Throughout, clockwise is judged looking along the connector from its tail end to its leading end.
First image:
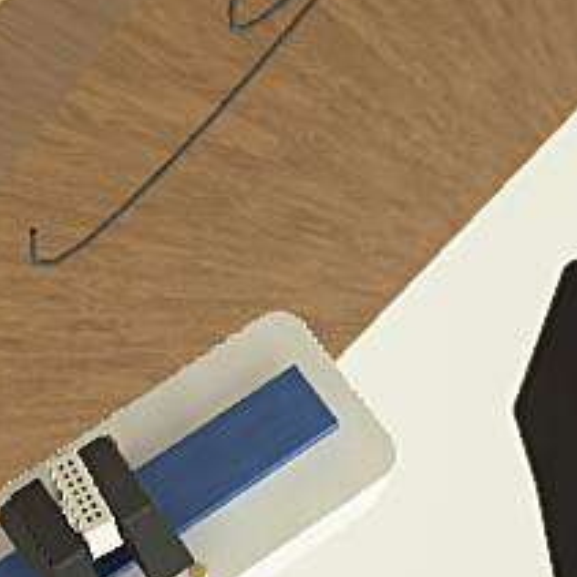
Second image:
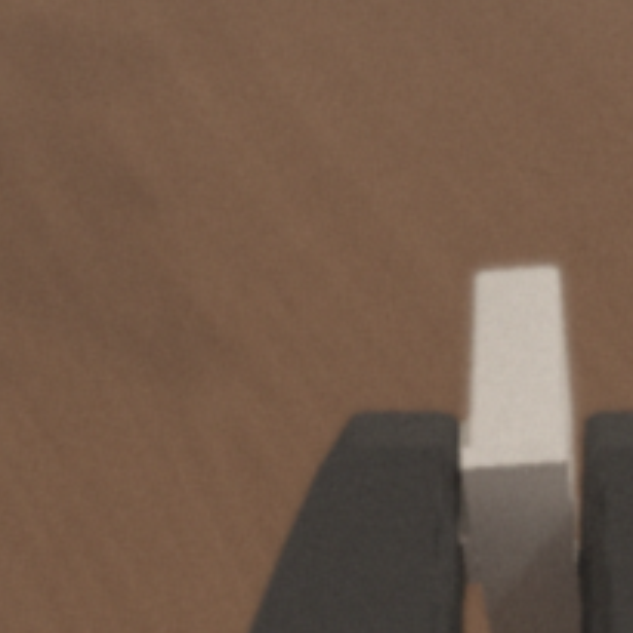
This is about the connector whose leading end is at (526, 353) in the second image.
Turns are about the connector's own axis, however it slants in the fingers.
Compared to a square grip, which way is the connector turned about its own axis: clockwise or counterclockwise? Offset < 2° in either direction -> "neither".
counterclockwise

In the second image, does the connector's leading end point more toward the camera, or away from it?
away
